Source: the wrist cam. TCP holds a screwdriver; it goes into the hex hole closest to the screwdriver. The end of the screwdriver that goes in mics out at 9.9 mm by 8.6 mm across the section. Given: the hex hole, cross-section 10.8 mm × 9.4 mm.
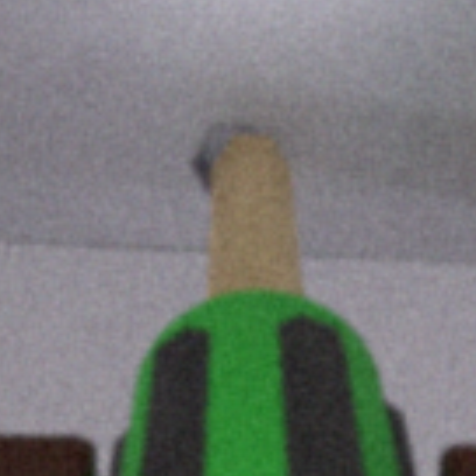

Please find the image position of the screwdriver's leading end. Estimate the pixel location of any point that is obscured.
(251, 168)
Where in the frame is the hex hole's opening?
(235, 165)
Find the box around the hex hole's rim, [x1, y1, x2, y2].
[195, 126, 274, 202]
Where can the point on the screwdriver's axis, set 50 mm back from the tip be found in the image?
(255, 320)
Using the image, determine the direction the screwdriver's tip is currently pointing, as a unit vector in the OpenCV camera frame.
[0.01, -0.52, 0.85]
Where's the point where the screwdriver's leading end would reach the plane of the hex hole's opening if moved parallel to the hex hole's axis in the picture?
(251, 163)
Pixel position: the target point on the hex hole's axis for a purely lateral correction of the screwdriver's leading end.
(234, 169)
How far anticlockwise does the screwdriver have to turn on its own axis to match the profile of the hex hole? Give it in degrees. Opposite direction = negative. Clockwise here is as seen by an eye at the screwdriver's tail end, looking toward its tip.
-1
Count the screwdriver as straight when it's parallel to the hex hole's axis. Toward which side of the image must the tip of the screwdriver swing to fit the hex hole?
Right
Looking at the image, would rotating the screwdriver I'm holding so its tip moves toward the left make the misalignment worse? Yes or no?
Yes
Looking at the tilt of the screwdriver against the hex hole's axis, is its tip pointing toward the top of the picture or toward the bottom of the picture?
up
